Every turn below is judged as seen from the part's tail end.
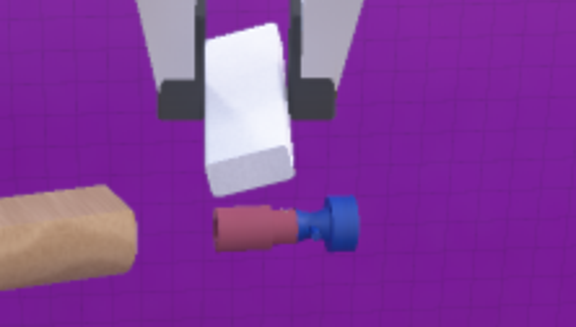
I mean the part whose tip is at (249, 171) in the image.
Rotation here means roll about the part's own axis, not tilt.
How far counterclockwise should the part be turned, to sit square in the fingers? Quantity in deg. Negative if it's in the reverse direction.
15.3

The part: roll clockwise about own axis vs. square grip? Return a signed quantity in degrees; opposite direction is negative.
15.3
